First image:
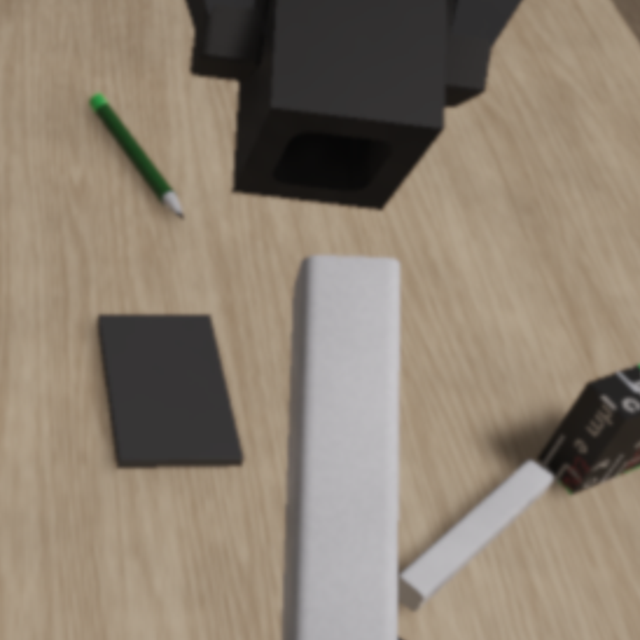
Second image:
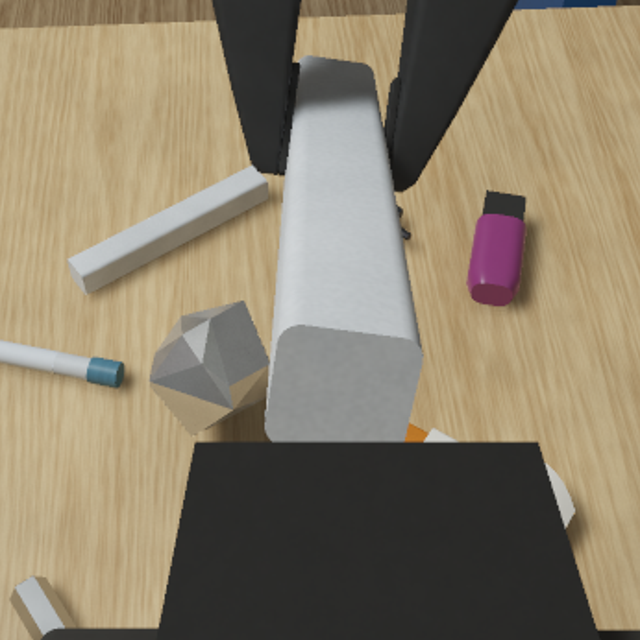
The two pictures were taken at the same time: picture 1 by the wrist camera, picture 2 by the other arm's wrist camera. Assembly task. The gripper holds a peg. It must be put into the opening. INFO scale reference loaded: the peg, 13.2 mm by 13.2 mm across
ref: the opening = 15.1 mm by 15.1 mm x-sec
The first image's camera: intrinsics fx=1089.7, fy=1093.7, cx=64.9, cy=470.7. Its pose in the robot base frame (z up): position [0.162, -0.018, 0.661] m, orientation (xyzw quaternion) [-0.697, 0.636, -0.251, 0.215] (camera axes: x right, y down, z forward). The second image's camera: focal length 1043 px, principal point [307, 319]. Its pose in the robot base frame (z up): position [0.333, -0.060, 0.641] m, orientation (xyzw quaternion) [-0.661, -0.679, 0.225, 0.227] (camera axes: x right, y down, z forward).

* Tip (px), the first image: [344, 277]
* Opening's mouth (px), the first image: [330, 163]
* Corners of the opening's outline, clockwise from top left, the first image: [295, 129], [399, 142], [363, 193], [267, 181]
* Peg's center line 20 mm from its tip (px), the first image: [341, 413]
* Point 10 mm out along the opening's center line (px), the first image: [328, 224]
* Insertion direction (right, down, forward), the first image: [0.09, -0.97, 0.24]
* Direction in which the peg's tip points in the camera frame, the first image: [0.08, -0.97, 0.25]
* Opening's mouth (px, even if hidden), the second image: [363, 573]
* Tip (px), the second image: [342, 393]
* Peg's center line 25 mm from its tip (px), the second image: [337, 274]
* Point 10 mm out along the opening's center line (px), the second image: [360, 493]
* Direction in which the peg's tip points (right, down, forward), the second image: [-0.01, 0.48, -0.88]
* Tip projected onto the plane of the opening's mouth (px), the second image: [345, 534]
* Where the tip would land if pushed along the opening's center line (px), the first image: [348, 150]
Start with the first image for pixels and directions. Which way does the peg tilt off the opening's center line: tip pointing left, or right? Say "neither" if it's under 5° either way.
neither
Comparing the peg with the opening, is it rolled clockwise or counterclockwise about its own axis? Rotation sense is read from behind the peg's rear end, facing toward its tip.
Counterclockwise
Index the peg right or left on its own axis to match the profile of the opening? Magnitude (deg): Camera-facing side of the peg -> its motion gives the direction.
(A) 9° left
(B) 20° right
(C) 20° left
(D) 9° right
D
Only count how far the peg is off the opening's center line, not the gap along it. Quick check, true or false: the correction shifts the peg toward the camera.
False
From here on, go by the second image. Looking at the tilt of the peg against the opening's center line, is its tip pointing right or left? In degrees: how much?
0°
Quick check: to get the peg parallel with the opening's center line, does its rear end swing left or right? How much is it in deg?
0°
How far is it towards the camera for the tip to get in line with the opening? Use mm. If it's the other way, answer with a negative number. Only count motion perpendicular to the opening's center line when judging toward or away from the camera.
-4
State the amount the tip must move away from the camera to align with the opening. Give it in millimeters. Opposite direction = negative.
4
